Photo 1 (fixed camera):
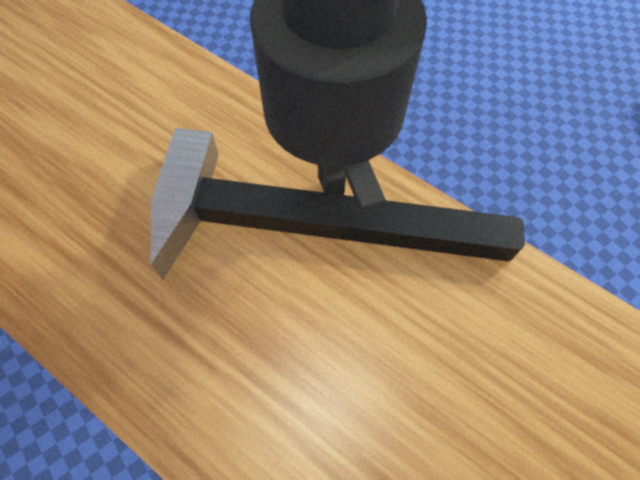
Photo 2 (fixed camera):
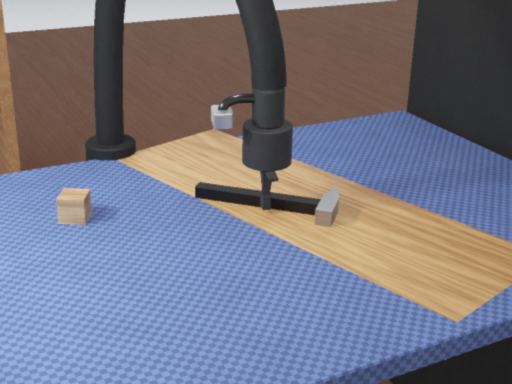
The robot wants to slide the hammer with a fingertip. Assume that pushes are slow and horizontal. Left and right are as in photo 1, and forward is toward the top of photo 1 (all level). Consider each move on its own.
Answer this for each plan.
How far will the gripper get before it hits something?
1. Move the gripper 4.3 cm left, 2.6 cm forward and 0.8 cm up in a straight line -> All the way
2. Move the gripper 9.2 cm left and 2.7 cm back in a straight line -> About 0.3 cm
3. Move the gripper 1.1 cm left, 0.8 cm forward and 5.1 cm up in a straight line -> All the way
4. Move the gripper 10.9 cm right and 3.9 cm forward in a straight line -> All the way
